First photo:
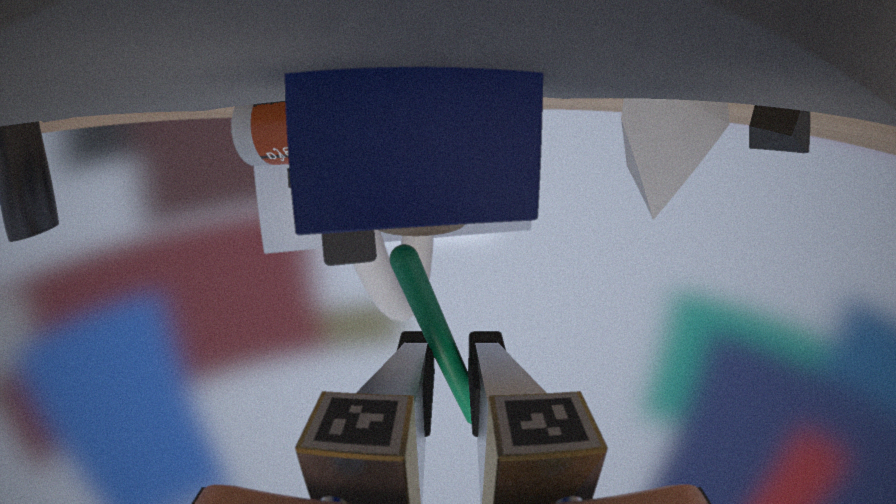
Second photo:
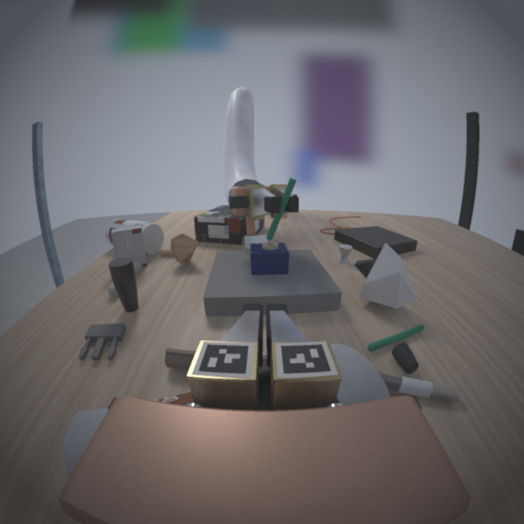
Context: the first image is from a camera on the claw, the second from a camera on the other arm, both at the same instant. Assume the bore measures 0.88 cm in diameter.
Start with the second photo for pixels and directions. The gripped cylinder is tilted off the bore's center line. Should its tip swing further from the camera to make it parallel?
No

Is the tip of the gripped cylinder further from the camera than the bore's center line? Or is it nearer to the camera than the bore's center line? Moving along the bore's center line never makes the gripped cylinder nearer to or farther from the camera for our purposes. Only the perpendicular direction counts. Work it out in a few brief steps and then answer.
Tip at (268, 239), bore at (270, 244)
Gap along the axis ≈ 9.3 mm
Pushed straight in, it lands at (268, 247)
Its miss has a component of 3.6 px nearer to the camera
Scale that way ≈ 0.28 px/mm
Offset = 3.6 / 0.28 = 12.9 mm
Final answer: Nearer

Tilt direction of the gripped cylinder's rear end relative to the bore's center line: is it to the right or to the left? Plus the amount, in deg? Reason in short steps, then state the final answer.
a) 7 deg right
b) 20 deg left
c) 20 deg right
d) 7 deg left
Tip at (268, 239)
50 mm back along its center line: (285, 198)
If it were straight, that would be at (268, 194)
The difference has a component of 16.4 px to the right
At about 0.96 px/mm, that's 16.4 / 0.96 = 17.1 mm
Its rear end leans asin(17.1 / 50) = 20° that way, so its tip points to the left
Final answer: c

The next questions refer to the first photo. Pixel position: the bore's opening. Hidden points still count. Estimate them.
(419, 222)

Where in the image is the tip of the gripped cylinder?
(398, 246)

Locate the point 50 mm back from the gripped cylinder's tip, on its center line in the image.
(457, 377)

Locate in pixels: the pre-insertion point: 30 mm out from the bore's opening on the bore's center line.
(423, 345)

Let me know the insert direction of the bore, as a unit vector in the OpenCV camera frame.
[0.00, -0.94, -0.34]

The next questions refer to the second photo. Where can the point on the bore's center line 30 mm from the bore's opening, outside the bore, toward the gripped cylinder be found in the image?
(270, 219)

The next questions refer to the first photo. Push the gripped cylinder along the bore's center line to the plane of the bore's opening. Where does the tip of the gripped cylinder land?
(397, 209)

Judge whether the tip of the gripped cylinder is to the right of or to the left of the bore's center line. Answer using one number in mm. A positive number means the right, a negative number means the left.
-4.8

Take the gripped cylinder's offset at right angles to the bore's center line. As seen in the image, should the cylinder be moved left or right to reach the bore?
Right

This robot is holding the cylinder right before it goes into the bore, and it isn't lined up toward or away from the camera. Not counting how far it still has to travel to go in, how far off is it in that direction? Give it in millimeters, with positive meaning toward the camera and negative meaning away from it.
-12.2 mm

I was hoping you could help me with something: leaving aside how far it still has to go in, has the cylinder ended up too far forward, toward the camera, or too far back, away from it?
back
